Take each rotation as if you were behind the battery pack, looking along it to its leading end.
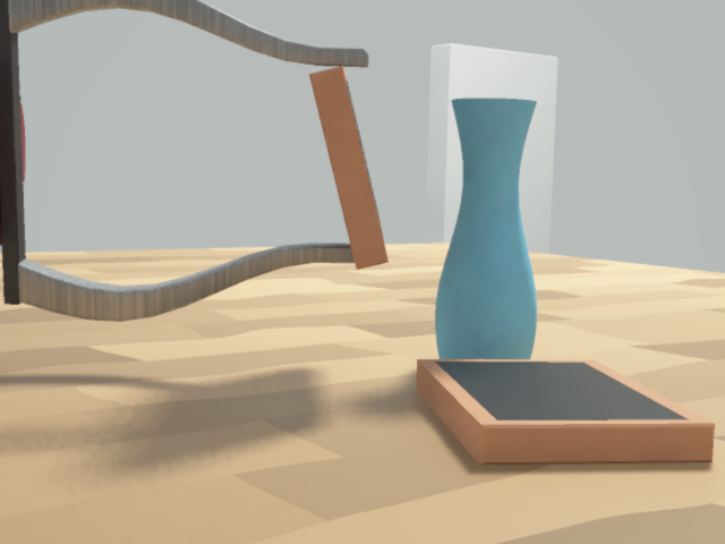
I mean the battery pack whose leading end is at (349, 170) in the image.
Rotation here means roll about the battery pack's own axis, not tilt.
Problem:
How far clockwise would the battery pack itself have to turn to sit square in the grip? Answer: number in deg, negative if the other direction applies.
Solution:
-15.0
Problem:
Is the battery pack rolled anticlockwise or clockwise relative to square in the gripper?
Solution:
clockwise
